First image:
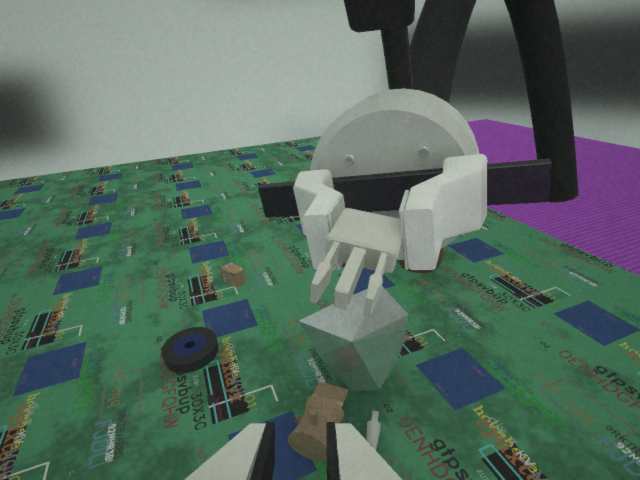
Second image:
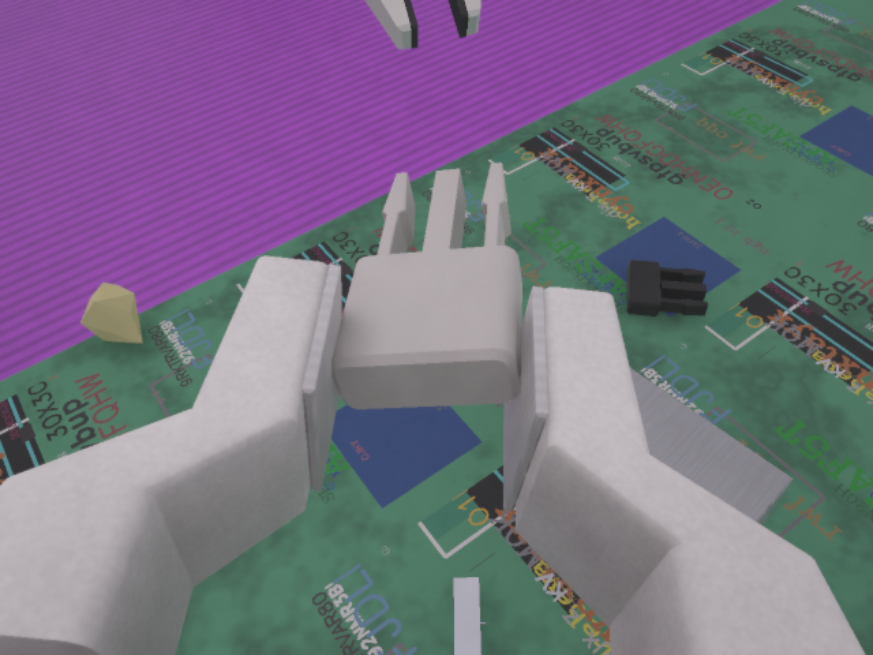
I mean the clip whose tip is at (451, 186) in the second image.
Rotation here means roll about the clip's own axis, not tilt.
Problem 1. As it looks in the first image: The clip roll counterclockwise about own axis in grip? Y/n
No
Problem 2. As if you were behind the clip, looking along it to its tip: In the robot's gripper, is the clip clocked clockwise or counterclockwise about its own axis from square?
Counterclockwise
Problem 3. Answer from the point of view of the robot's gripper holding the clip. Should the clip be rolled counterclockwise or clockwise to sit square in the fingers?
Clockwise
